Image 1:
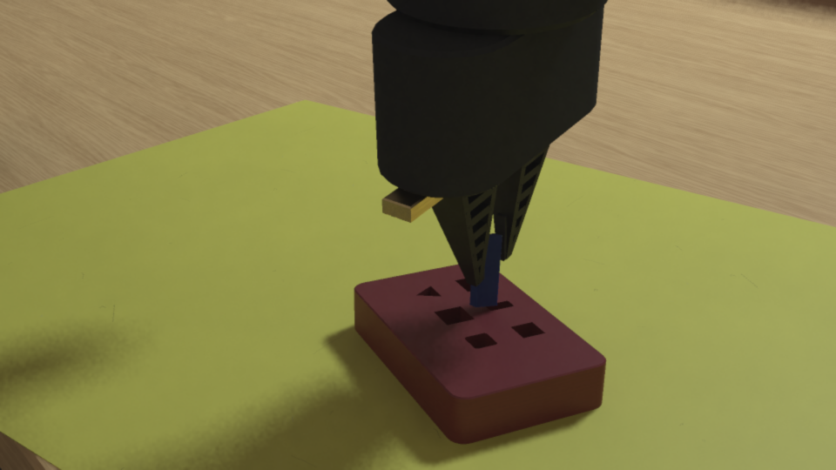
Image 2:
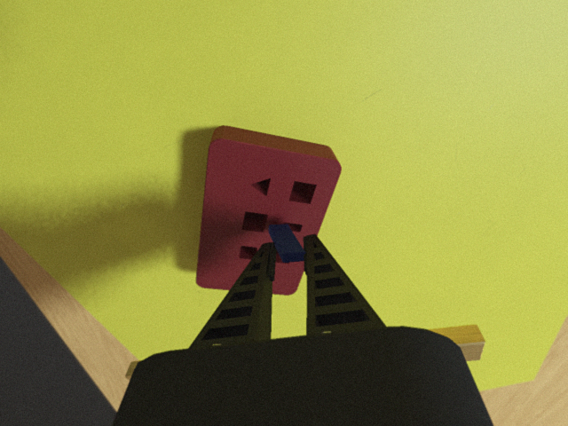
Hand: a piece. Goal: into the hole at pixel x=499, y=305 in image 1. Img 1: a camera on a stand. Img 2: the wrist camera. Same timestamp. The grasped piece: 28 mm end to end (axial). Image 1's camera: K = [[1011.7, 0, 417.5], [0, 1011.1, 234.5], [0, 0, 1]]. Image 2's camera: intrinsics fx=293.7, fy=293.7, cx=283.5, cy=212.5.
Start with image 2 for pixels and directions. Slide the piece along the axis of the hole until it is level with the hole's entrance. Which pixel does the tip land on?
(277, 226)
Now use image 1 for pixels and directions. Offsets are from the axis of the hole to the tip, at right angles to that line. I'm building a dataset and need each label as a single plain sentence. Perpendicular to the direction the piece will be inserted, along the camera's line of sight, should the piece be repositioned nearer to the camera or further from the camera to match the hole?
It should be repositioned further from the camera.
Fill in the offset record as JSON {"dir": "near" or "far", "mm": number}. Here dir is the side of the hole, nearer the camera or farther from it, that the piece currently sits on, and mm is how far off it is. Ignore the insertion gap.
{"dir": "near", "mm": 4}
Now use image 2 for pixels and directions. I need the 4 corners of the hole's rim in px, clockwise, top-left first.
(283, 222), (302, 224), (300, 232), (281, 229)
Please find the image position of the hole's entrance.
(292, 227)
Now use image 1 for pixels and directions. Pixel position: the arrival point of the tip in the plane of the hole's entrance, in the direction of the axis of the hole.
(483, 309)
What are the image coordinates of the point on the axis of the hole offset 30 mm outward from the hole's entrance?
(502, 236)
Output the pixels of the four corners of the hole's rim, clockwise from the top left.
(484, 305), (507, 300), (514, 306), (491, 311)
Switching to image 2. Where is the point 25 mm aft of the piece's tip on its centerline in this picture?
(292, 253)
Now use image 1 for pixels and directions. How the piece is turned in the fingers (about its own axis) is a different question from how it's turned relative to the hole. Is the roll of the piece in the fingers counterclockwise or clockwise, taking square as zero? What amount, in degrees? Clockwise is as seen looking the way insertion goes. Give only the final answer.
Clockwise, 22 deg
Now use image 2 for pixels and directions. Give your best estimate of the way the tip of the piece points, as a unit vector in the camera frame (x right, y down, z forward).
[-0.27, -0.41, 0.87]
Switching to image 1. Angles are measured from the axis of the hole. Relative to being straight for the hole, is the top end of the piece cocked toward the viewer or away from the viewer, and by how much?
Away from the viewer, 14°
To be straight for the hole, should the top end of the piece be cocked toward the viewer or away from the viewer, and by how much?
Toward the viewer, 14°
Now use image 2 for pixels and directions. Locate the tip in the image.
(278, 228)
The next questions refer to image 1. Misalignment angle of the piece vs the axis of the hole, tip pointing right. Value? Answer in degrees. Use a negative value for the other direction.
-2
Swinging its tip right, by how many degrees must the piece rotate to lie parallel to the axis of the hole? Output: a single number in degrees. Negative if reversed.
2
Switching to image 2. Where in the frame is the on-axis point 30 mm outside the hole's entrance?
(299, 267)
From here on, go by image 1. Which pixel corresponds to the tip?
(483, 304)
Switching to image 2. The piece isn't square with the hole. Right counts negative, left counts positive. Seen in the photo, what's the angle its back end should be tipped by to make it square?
12°
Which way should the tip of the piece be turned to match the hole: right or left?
Right
